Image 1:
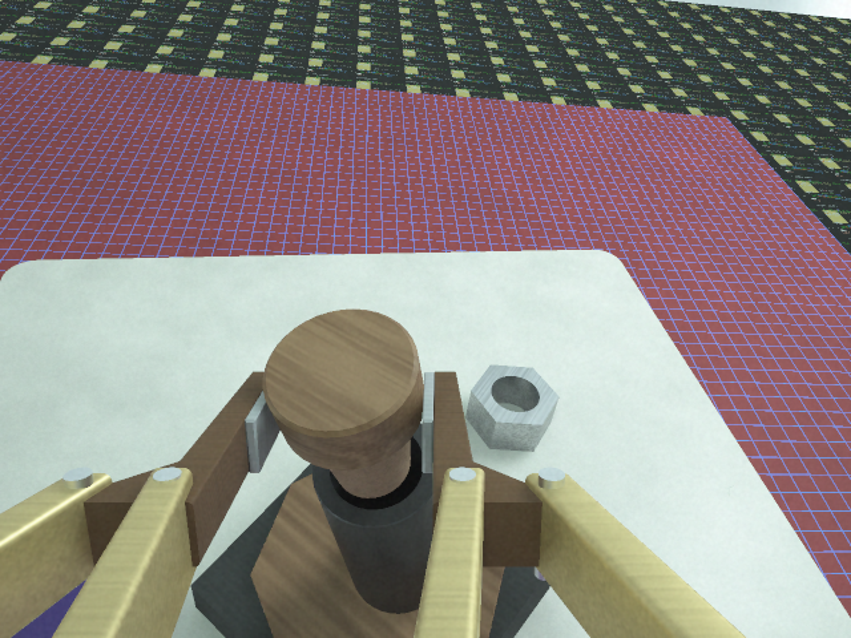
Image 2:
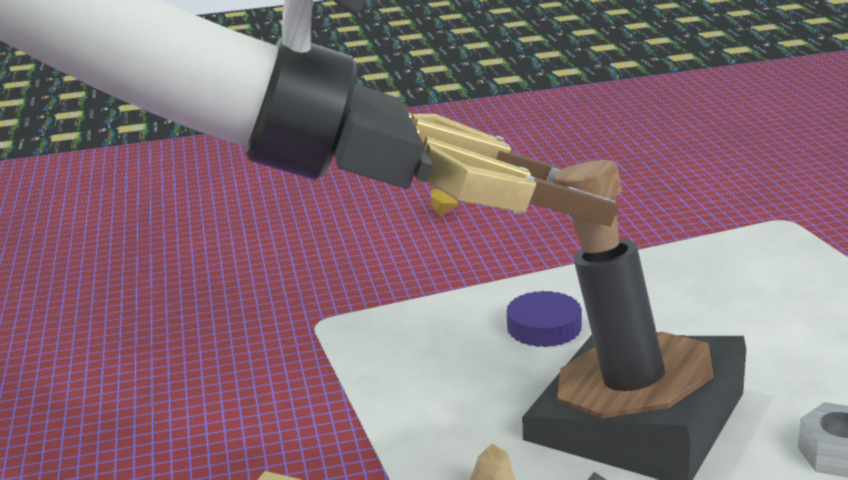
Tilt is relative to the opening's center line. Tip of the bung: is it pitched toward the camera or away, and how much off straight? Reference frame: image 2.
Toward, 3°
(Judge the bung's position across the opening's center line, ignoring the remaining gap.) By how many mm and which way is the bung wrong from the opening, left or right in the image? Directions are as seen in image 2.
1.5 mm left
